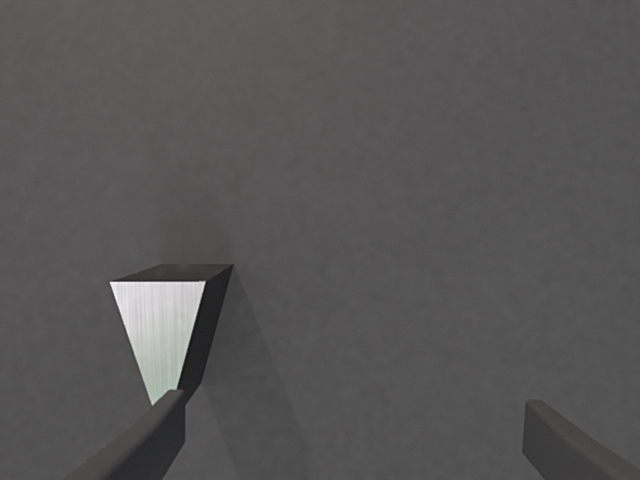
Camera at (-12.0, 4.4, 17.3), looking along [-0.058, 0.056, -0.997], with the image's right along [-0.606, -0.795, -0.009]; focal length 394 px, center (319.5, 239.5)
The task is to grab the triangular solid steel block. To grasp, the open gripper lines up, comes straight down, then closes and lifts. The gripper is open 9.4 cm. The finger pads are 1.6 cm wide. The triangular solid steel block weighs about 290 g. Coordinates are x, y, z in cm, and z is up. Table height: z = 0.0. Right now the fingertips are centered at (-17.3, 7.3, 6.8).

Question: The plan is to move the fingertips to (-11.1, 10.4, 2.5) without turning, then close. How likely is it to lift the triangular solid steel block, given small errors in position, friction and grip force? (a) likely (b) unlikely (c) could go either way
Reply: a

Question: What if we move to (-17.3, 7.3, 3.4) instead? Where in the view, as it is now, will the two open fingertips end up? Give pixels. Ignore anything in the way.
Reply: (218, 367) and (476, 375)

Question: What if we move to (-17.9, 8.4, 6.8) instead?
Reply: (168, 459) and (503, 469)
